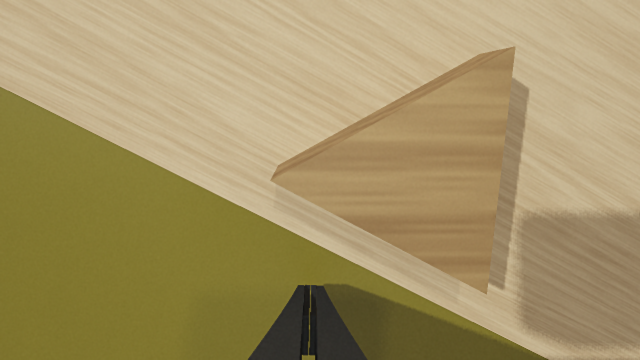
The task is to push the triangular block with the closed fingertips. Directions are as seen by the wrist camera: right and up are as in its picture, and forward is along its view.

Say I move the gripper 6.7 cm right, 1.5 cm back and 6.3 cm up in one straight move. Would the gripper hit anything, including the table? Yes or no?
Yes

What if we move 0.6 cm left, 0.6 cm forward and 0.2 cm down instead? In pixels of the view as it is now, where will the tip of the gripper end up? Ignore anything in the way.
[292, 302]
